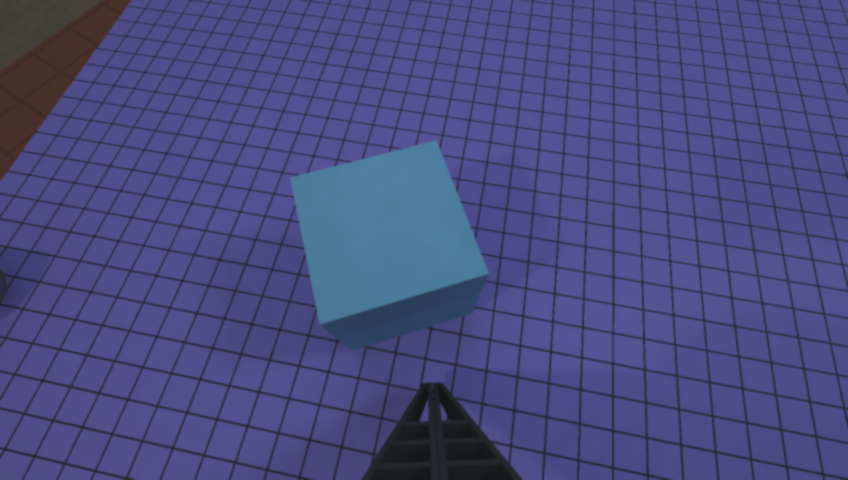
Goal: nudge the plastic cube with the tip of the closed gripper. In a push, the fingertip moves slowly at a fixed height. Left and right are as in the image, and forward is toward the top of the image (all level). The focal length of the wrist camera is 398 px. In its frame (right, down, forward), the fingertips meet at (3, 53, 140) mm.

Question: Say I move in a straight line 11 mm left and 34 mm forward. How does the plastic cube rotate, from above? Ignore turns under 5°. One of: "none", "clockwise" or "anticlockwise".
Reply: none

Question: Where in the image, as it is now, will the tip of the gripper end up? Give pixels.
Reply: (403, 295)
